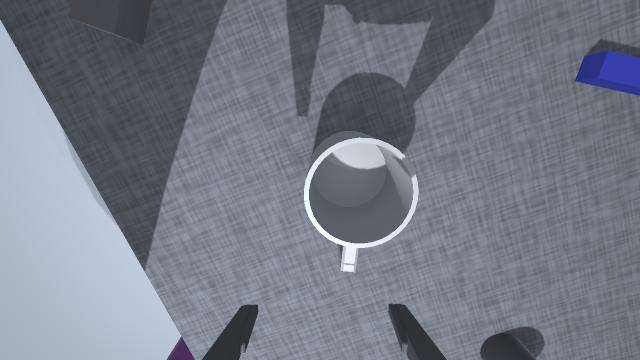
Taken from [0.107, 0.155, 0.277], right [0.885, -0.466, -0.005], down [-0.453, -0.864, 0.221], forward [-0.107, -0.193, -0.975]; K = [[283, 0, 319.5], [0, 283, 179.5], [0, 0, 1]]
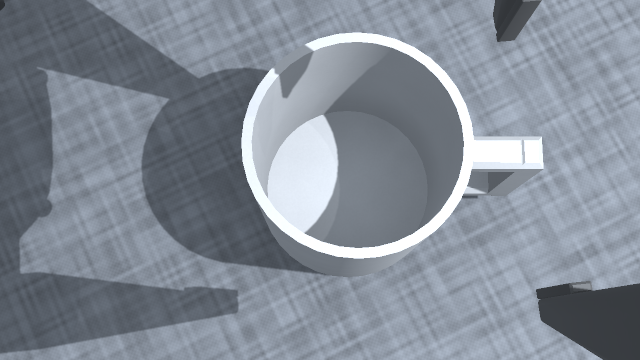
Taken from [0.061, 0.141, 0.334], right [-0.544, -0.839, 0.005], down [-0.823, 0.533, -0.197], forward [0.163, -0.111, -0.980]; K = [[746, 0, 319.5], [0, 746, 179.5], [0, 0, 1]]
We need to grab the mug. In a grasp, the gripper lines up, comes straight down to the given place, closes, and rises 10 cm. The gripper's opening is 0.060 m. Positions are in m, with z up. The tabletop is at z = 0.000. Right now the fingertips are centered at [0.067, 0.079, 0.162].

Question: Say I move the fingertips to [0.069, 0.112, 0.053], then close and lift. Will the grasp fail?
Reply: No.

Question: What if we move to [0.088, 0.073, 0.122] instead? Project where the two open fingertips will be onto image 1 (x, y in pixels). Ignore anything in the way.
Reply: [307, 256] and [407, 256]

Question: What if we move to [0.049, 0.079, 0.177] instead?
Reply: [212, 349] and [355, 349]

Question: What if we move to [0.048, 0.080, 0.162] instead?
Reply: [220, 322] and [348, 321]

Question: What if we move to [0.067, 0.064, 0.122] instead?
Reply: [284, 282] and [382, 281]
